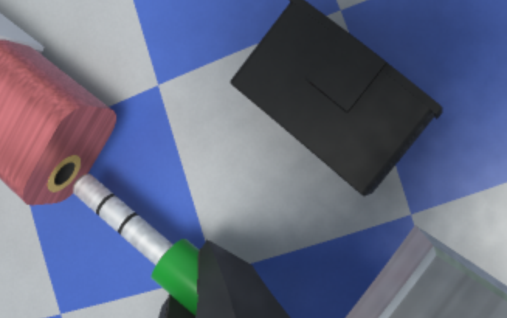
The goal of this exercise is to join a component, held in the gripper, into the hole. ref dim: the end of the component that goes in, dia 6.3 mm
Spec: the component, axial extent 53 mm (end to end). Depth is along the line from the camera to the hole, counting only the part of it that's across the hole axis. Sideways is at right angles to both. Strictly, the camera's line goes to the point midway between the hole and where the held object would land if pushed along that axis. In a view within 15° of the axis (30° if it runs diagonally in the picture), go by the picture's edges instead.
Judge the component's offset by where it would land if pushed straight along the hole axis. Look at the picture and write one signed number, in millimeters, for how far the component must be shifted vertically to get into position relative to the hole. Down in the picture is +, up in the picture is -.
+1 mm
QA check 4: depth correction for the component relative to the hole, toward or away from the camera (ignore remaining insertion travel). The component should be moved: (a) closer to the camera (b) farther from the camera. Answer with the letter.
a
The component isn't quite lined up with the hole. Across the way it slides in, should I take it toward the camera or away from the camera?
toward
